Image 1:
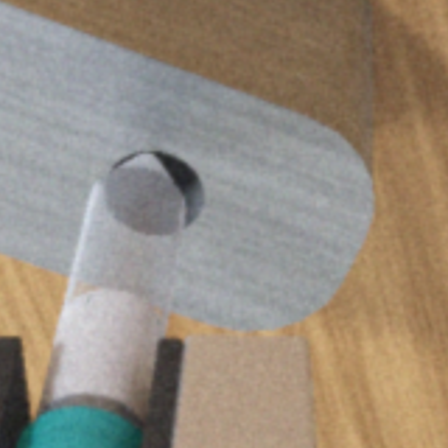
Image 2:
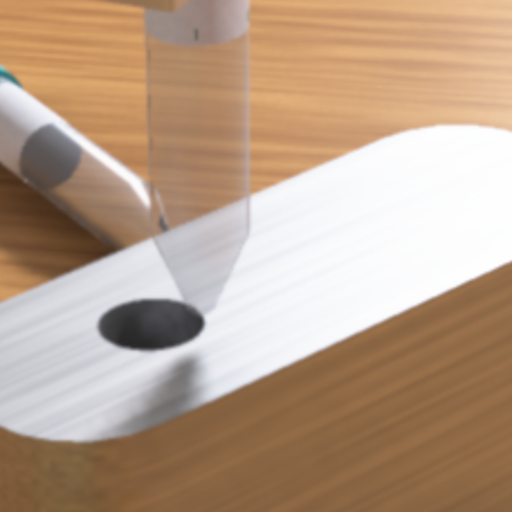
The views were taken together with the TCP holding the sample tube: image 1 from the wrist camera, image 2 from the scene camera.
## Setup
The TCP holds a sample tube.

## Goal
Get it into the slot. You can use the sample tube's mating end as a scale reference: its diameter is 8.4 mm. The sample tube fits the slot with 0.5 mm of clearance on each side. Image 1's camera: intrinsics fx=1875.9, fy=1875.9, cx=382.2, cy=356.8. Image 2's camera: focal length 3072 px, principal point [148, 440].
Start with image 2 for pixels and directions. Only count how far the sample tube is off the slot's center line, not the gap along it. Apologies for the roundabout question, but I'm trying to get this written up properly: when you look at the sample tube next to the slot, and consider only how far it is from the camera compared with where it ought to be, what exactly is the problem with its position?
It's too close to the camera
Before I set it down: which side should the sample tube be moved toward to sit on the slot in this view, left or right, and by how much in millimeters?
Left, 4 millimeters
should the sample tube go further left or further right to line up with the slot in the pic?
further left
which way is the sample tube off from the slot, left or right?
right
